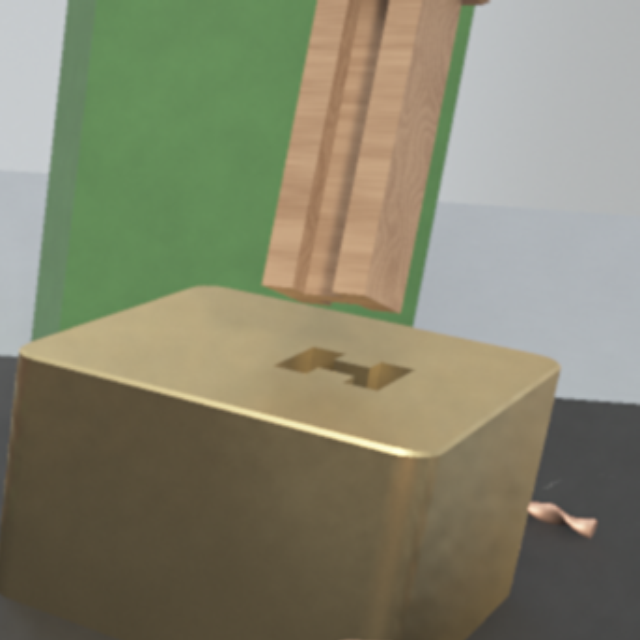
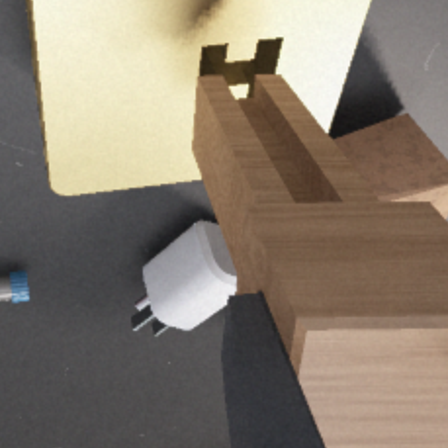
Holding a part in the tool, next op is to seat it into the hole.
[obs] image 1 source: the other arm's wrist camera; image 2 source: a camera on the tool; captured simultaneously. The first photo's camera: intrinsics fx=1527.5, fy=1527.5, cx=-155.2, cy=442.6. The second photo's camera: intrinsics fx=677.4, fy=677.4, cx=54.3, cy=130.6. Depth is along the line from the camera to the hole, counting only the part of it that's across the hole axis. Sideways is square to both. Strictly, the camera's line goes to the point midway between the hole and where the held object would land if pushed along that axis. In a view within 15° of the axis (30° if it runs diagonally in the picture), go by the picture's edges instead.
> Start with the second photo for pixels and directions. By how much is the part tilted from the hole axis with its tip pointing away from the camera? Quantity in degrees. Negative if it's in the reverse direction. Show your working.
If it were straight, the part would be seen about 48° from end-on
It's seen about 29° from end-on
Its tail end leans 48 - 29 = 19° nearer to the camera, so its tip points further from the camera
So: 19
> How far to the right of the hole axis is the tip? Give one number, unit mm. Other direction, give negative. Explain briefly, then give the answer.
Tip at (235, 113), hole at (237, 73)
Gap along the axis ≈ 12.6 mm
Pushed straight in, it lands at (220, 78)
Its miss has a component of 17.9 px to the left
Scale that way ≈ 4.14 px/mm
Offset = 17.9 / 4.14 = 4.3 mm
So: -4.3
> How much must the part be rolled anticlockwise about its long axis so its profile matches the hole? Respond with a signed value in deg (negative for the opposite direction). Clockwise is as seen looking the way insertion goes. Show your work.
Across its tip, its midline runs from (194, 113) to (276, 112)
Matched to the hole, that would run from (194, 115) to (276, 110)
So it's rolled about 3° clockwise
So: 3
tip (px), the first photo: (331, 299)
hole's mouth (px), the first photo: (344, 367)
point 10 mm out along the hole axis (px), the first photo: (353, 316)
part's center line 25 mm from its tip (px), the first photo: (357, 167)
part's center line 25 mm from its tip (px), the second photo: (263, 164)
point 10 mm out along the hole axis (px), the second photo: (249, 100)
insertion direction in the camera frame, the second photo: [-0.11, -0.70, 0.70]
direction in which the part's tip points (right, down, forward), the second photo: [0.01, -0.45, 0.89]
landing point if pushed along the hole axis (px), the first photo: (320, 363)
